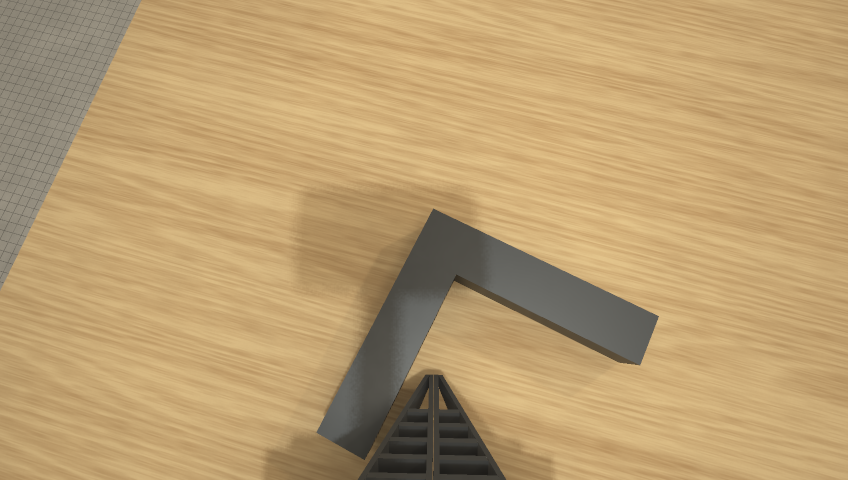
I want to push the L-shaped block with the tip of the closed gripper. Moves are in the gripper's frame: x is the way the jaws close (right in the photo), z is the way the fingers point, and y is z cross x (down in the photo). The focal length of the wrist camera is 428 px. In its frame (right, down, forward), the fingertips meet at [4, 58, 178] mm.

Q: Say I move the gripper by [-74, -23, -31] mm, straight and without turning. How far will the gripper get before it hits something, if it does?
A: About 7 mm
